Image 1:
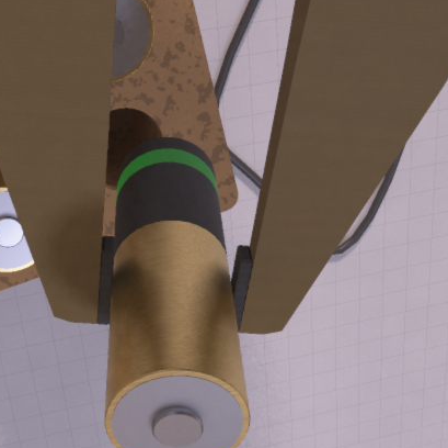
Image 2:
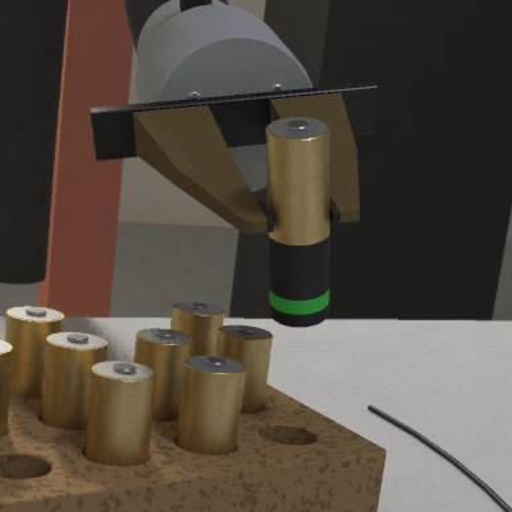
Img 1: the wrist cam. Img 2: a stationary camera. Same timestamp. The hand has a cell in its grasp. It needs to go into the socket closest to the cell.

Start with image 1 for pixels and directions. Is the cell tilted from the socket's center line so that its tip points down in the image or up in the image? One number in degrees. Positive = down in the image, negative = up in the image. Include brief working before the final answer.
Tip at (166, 180)
50 mm back along its center line: (173, 333)
If it were straight, that would be at (243, 273)
The difference has a component of 59.1 px down in the image
At about 5.6 px/mm, that's 59.1 / 5.6 = 10.6 mm
Its tail end leans asin(10.6 / 50) = 12° that way, so its tip points up in the image
So: -12

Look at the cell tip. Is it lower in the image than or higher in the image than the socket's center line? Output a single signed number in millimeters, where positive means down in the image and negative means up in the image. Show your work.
Tip at (166, 180), socket at (124, 149)
Gap along the axis ≈ 44.1 mm
Pushed straight in, it lands at (125, 131)
Its miss has a component of 17.8 px up in the image
Scale that way ≈ 3.74 px/mm
Offset = 17.8 / 3.74 = 4.8 mm
So: -4.8

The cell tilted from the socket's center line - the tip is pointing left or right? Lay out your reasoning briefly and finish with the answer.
Tip at (166, 180)
50 mm back along its center line: (173, 333)
If it were straight, that would be at (243, 273)
The difference has a component of 64.3 px left
At about 6.0 px/mm, that's 64.3 / 6.0 = 10.7 mm
Its tail end leans asin(10.7 / 50) = 12° that way, so its tip points right
So: right

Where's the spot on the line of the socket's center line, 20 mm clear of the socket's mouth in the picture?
(141, 170)

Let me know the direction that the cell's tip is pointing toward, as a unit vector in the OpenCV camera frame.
[0.00, -0.61, 0.80]

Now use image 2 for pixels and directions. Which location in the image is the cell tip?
(299, 313)

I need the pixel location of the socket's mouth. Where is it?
(287, 434)

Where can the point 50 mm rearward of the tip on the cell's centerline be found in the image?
(298, 184)

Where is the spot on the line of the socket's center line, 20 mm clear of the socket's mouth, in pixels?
(294, 381)

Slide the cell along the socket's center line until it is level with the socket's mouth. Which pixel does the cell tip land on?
(284, 429)
